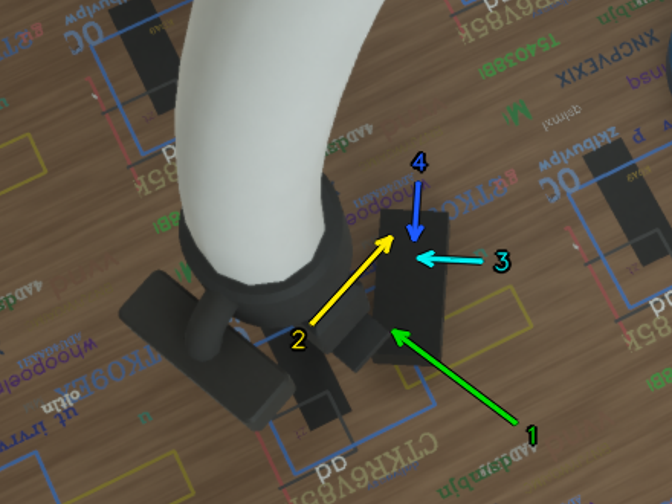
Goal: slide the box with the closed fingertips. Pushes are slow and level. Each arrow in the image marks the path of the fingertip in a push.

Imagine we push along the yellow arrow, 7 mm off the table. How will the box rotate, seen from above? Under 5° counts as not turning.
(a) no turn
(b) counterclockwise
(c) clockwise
c
